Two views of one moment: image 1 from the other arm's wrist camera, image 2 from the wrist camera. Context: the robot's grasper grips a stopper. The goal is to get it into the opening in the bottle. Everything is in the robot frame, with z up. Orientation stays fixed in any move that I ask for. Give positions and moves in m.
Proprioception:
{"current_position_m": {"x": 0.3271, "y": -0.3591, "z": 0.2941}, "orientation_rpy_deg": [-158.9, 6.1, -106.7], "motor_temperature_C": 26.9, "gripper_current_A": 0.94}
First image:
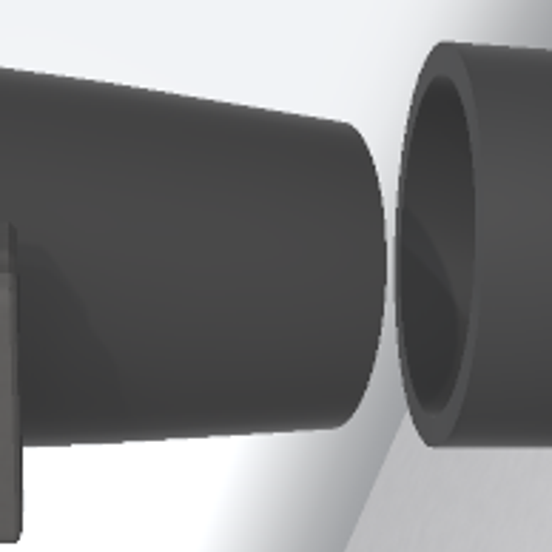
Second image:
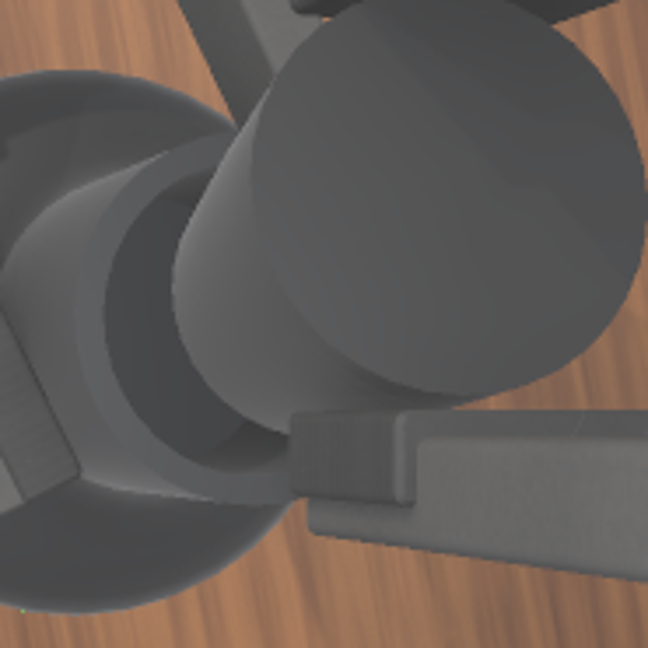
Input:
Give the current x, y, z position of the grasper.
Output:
{"x": 0.3271, "y": -0.3591, "z": 0.2941}
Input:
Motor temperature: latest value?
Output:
26.9 C
